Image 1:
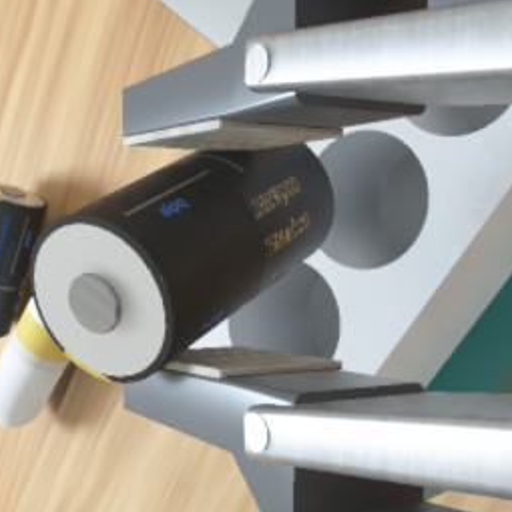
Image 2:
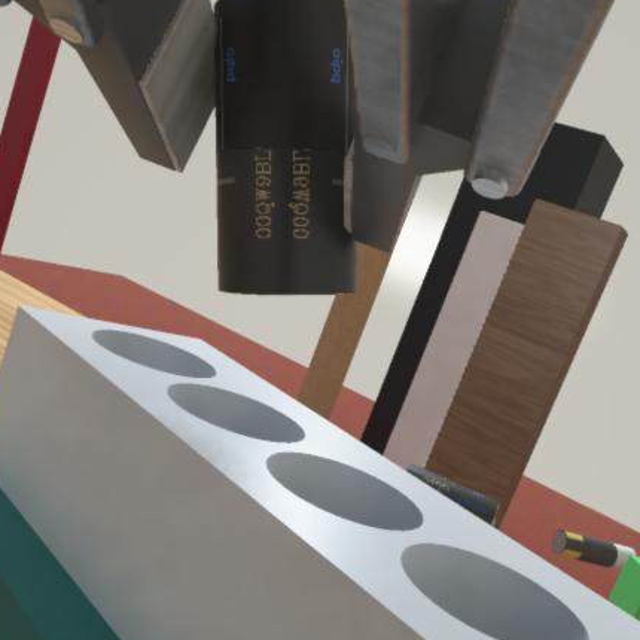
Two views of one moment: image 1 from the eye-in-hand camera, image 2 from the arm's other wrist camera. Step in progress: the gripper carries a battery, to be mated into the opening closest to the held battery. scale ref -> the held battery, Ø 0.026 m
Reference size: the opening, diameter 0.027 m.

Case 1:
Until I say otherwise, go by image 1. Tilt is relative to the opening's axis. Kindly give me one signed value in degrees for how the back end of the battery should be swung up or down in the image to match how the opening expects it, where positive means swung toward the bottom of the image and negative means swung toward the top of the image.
-20°
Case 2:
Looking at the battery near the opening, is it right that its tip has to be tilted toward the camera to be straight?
Yes
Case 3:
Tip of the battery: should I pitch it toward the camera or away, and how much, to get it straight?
Toward, 3°
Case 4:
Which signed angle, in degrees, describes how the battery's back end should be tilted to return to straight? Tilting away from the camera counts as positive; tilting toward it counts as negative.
+3°
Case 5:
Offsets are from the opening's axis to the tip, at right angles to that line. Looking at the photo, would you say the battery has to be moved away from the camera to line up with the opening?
No
